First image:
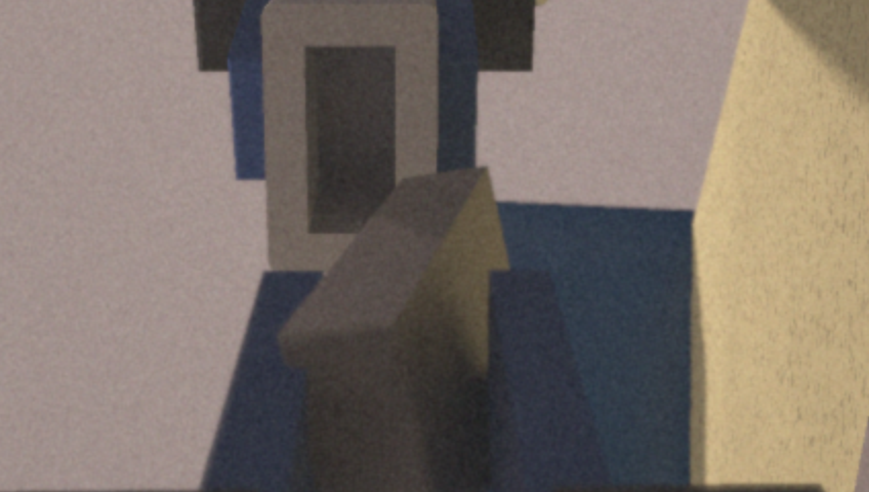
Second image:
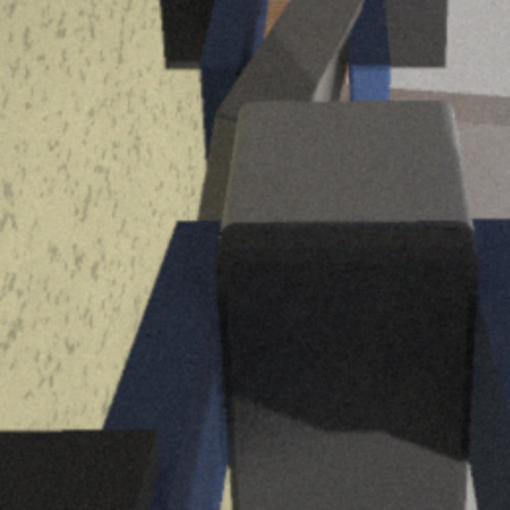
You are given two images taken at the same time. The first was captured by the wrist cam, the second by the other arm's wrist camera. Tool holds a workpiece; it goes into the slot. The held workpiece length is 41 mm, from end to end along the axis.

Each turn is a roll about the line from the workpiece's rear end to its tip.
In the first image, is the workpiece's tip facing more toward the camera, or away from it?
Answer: away
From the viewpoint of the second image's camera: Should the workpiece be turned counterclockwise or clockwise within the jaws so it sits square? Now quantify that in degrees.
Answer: 12.4° counterclockwise
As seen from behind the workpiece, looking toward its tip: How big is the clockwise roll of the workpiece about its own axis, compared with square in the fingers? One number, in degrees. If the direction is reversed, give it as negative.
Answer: -12.4
